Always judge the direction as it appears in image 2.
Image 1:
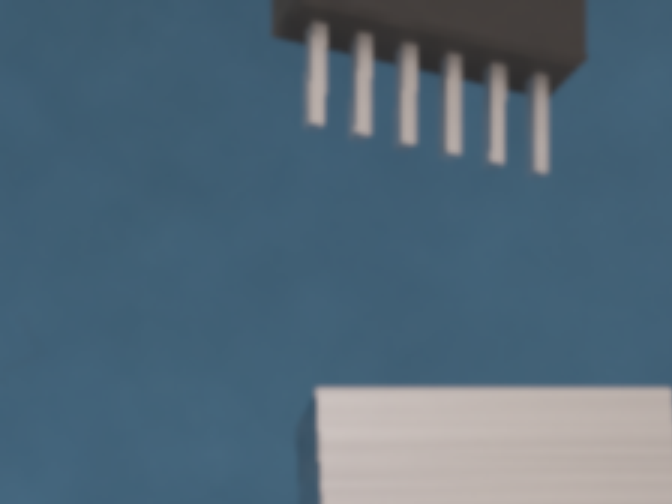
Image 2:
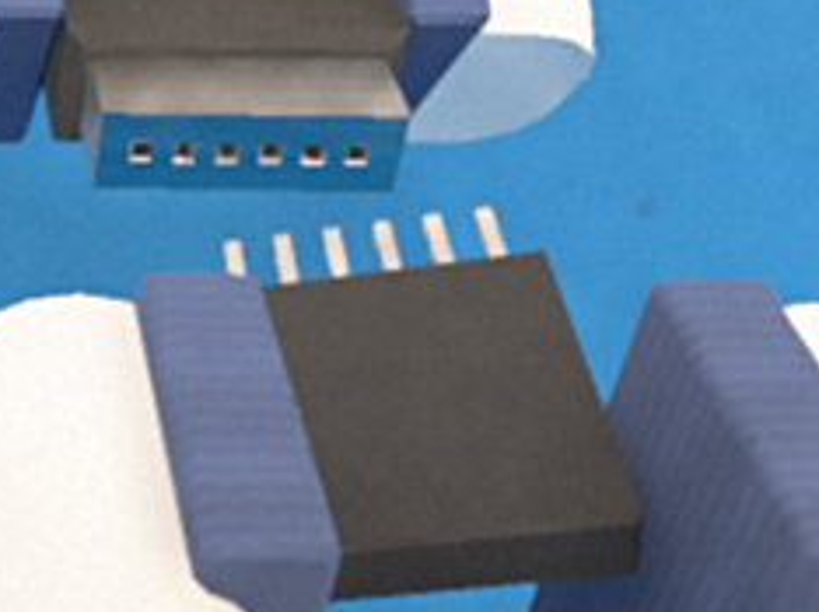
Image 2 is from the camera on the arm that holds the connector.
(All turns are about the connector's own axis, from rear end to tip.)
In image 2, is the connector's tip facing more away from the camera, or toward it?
Away
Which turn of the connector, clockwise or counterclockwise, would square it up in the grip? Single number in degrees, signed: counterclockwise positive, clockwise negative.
-13
